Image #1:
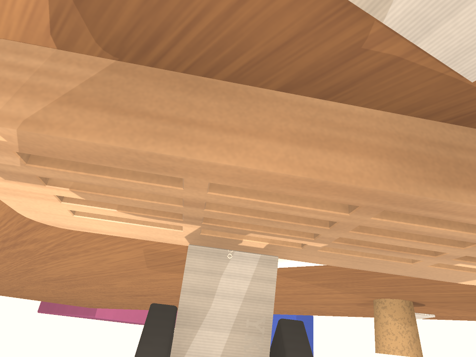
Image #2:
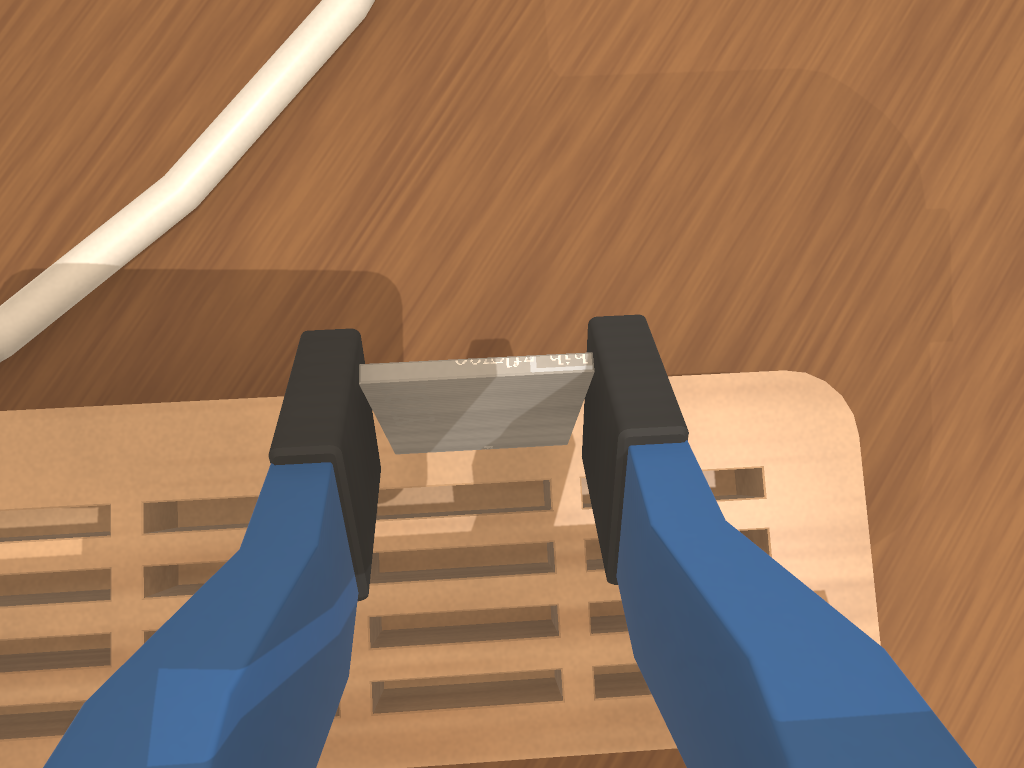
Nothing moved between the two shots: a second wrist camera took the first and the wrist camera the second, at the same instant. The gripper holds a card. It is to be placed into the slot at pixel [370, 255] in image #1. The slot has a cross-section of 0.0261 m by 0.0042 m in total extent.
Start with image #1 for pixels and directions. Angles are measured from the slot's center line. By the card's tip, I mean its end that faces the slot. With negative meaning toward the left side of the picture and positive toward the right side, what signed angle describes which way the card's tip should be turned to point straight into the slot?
-3.6°

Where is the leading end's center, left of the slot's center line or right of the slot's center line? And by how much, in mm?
Left, 35 mm

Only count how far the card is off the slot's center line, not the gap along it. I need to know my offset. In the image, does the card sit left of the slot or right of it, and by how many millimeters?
Left of it, 35 mm

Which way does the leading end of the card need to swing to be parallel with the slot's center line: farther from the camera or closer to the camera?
Farther

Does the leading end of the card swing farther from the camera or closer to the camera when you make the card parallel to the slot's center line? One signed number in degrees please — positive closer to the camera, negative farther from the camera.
-11.2
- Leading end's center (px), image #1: (233, 250)
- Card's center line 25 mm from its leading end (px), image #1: (220, 353)
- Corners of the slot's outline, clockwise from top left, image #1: (318, 250), (324, 247), (422, 261), (412, 264)
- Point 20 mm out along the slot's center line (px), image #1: (378, 343)
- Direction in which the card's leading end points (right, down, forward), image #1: [0.13, -0.96, 0.26]
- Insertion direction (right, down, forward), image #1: [0.10, -0.89, 0.45]
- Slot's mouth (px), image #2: (238, 512)
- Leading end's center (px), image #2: (481, 442)
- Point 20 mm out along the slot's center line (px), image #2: (184, 521)
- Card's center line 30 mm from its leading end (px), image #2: (477, 373)
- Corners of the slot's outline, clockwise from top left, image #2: (142, 503), (332, 492), (333, 522), (142, 533)
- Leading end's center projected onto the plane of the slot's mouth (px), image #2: (481, 443)
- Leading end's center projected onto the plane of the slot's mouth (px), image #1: (234, 244)
